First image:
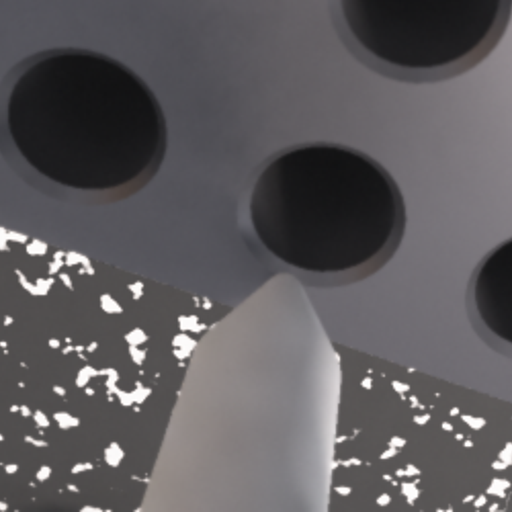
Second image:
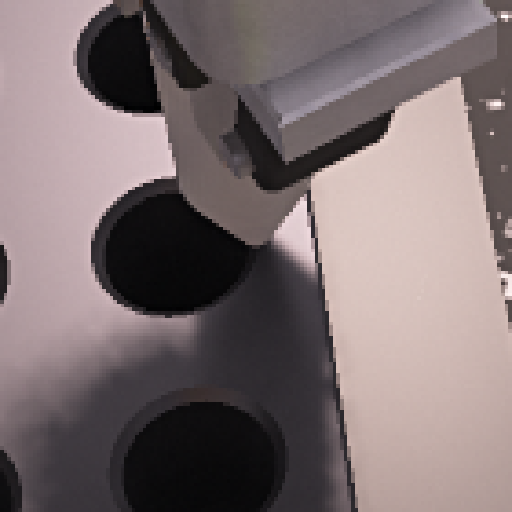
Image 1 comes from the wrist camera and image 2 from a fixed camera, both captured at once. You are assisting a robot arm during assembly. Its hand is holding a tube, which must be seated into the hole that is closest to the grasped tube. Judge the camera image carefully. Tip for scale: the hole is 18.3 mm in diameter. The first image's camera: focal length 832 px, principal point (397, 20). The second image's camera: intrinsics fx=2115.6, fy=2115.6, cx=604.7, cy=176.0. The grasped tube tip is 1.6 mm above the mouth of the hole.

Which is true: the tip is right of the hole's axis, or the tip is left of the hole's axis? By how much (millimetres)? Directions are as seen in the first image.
Left, 2.9 mm
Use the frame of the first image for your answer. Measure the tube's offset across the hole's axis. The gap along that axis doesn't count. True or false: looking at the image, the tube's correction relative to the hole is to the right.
True
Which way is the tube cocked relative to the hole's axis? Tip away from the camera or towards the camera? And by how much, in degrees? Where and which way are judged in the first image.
Towards, 1°
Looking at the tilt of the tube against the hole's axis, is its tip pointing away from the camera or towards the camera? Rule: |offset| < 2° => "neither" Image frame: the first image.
neither
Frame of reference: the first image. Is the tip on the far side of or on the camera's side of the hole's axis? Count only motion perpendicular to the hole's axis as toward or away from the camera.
Far side
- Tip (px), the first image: (284, 286)
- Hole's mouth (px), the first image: (321, 217)
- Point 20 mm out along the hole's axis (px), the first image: (303, 326)
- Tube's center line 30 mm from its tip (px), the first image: (239, 494)
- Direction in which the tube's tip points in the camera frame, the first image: [0.01, -0.34, 0.94]
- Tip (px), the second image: (256, 232)
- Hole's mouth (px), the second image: (175, 245)
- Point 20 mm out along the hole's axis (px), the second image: (153, 157)
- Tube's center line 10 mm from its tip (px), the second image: (249, 189)
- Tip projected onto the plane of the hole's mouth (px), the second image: (257, 238)
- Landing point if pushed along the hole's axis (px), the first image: (286, 279)
